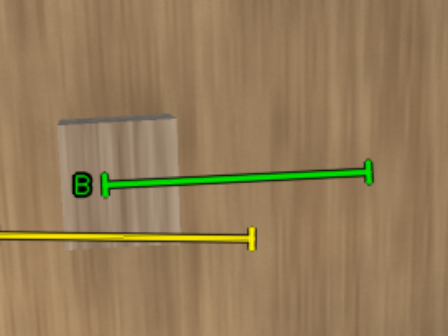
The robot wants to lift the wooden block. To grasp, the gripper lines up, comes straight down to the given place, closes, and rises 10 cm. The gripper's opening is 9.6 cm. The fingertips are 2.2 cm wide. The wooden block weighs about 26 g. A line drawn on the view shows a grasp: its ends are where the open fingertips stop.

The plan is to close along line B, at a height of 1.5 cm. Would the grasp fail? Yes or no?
Yes
